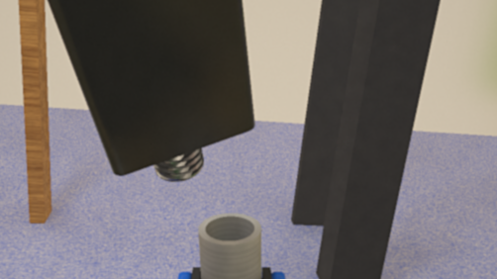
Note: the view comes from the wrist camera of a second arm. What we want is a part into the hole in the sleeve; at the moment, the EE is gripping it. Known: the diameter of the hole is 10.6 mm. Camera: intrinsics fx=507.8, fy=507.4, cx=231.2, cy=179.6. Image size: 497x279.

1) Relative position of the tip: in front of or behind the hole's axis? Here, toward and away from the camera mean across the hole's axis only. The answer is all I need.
In front
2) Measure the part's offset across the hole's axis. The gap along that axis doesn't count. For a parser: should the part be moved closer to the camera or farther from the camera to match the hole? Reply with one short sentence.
It should be moved farther from the camera.
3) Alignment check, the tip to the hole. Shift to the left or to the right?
Right
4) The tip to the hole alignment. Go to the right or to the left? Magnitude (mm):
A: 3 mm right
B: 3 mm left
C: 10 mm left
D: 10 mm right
D
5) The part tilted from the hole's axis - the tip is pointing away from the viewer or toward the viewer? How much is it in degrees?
Away, 19°
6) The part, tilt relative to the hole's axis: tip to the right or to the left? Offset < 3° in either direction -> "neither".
Right
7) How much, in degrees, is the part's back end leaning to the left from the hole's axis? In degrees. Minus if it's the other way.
6
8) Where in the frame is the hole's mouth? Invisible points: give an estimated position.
[229, 228]
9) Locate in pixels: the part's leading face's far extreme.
[179, 149]
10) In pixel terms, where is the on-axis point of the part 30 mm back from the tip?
[144, 22]
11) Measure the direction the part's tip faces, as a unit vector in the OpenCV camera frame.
[0.11, 0.71, 0.70]
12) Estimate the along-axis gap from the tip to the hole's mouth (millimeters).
16 mm
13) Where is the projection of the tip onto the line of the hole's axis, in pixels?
[227, 157]
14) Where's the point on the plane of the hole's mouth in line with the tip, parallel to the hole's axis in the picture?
[185, 238]
